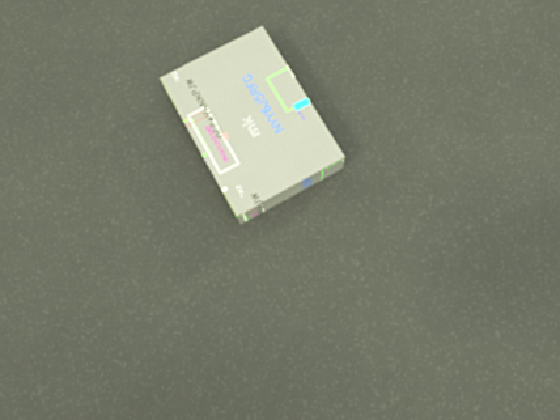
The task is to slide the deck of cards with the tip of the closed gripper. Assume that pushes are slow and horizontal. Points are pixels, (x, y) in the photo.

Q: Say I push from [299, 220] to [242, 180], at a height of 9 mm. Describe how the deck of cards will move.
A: It slides, and turns clockwise by about 20° (seen from above).
